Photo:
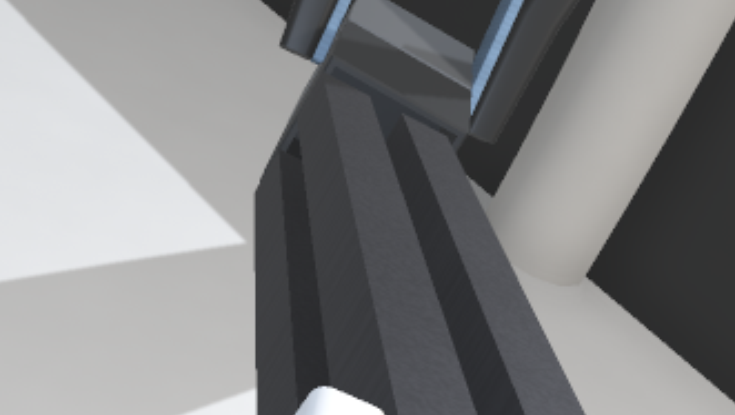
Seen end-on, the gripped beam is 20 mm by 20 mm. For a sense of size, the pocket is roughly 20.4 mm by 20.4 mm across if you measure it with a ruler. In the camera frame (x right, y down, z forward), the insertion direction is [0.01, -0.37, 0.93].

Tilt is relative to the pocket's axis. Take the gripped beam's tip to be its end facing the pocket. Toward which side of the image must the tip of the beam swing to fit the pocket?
Right
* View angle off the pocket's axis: 21°
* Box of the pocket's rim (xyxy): [269, 66, 457, 244]
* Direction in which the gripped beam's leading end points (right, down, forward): [-0.17, -0.34, 0.92]
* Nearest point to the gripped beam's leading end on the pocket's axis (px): (357, 177)

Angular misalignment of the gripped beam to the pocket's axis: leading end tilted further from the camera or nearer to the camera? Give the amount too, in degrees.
Further, 5°

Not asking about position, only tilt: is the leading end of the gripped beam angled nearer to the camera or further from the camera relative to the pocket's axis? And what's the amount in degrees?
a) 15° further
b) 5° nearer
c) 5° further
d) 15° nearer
c

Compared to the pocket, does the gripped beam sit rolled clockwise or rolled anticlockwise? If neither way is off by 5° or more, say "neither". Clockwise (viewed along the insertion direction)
neither
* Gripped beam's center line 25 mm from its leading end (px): (366, 229)
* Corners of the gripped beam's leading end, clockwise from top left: (322, 71), (447, 136), (378, 252), (253, 193)

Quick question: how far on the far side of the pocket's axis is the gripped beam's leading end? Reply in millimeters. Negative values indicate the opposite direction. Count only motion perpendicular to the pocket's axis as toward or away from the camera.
-2
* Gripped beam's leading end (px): (351, 164)
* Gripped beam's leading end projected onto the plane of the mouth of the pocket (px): (356, 145)
